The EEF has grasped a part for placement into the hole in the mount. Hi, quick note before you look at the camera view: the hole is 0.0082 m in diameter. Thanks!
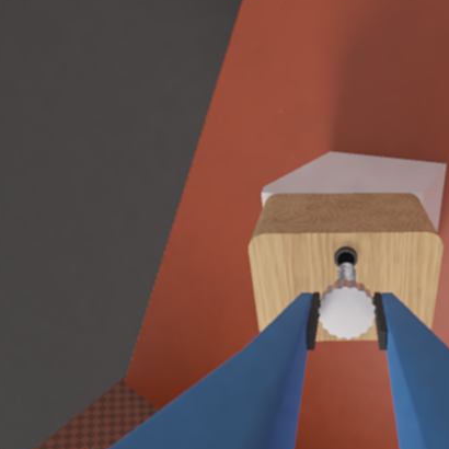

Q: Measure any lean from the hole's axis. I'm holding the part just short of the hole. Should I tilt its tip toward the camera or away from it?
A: Toward the camera.
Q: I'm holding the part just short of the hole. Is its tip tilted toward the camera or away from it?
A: Away from the camera.
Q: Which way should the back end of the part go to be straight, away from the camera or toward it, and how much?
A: Away from the camera, 10 degrees.
